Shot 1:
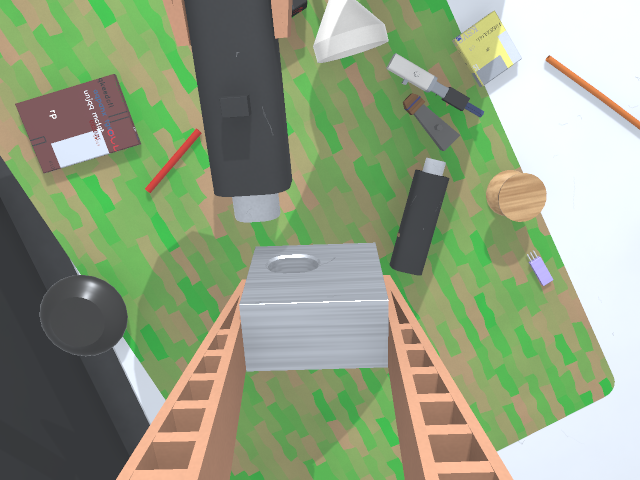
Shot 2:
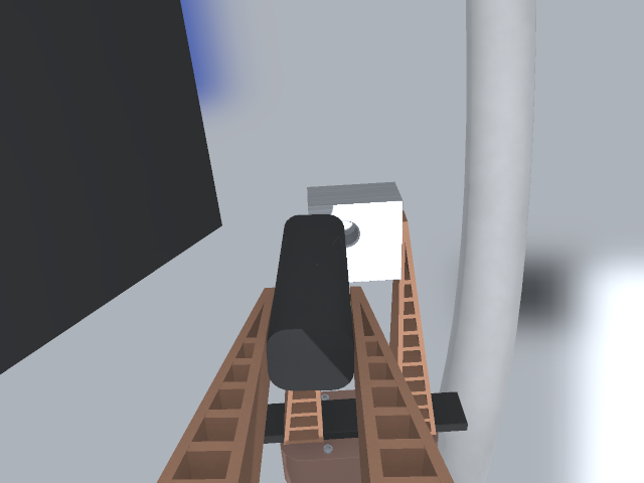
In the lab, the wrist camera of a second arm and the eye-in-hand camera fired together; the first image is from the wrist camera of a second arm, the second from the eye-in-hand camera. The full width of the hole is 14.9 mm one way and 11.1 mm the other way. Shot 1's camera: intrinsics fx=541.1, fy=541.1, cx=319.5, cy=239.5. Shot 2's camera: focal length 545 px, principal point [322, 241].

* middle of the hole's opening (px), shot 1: [293, 263]
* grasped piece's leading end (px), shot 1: [258, 216]
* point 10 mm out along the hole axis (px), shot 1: [291, 232]
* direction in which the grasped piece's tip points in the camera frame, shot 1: [0.08, 0.93, 0.37]
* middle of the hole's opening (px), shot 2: [340, 234]
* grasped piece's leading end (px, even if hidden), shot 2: [314, 227]
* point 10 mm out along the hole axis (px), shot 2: [342, 246]
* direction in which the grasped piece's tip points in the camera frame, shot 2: [0.00, -0.45, 0.89]
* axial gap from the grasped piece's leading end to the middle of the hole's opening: 11.5 mm
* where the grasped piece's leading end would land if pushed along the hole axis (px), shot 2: [313, 215]
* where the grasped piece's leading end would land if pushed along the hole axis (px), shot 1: [261, 251]
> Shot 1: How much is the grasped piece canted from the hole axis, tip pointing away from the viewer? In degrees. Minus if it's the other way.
-1
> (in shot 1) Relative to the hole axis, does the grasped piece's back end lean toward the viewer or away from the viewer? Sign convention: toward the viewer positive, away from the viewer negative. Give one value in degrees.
-1
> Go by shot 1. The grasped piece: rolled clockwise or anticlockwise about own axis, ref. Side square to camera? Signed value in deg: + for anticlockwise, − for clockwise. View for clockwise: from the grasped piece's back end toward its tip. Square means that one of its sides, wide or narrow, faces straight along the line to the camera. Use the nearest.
-10
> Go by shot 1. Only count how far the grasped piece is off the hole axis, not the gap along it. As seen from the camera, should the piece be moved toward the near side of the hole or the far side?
near
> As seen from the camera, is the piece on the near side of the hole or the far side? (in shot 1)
far
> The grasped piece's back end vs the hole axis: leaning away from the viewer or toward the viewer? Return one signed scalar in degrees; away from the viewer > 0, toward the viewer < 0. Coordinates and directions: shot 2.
-1
